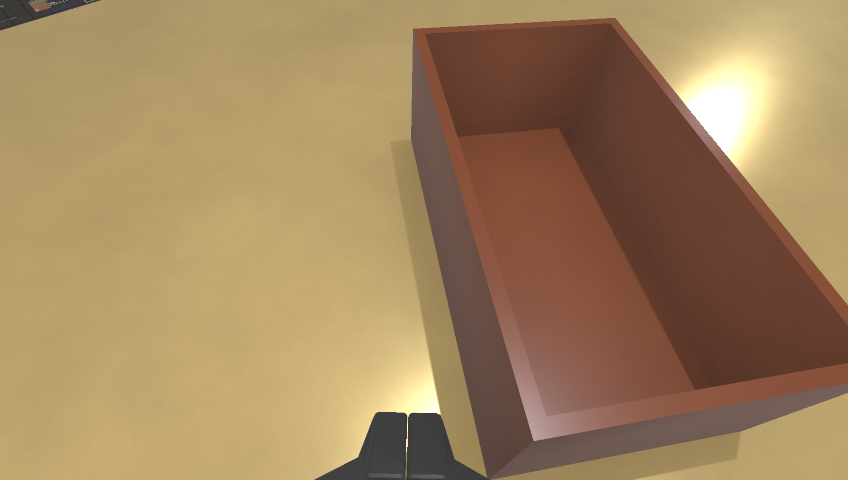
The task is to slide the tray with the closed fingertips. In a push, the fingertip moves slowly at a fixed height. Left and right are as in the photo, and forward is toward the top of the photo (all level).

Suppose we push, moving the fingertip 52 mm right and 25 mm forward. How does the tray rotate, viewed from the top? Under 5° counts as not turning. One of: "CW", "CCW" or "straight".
CCW

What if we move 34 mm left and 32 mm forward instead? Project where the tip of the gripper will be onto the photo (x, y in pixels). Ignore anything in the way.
(298, 340)

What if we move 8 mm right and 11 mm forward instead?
(434, 414)

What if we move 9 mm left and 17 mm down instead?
(375, 467)
